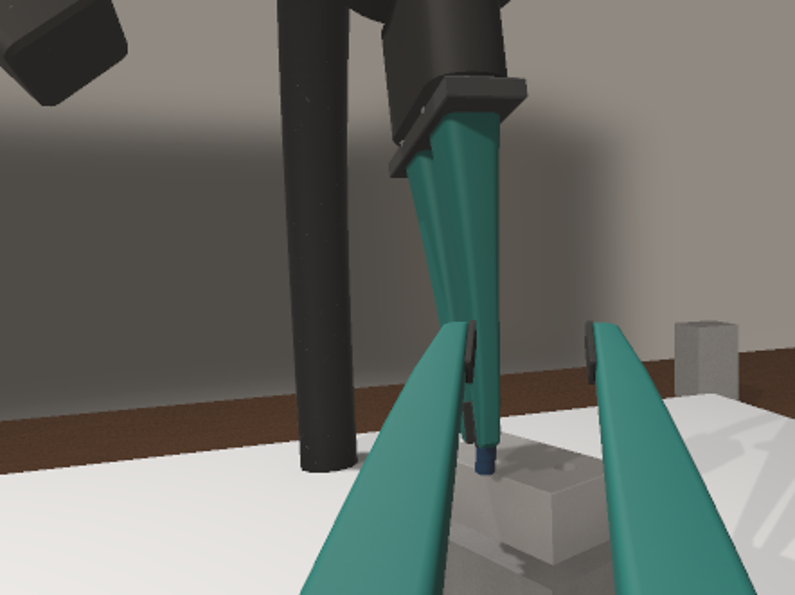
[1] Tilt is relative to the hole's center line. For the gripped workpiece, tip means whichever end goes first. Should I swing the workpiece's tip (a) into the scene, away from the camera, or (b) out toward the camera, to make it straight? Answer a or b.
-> b
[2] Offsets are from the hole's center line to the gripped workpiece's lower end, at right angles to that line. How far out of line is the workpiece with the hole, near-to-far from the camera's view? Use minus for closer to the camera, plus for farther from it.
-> -9.9 mm
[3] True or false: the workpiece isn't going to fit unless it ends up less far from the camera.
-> False
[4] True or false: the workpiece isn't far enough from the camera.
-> True
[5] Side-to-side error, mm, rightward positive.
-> -27.7 mm
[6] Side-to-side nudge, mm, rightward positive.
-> 27.7 mm
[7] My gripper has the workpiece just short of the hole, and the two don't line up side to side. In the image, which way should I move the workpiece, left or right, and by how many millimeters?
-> Right, 27.7 mm
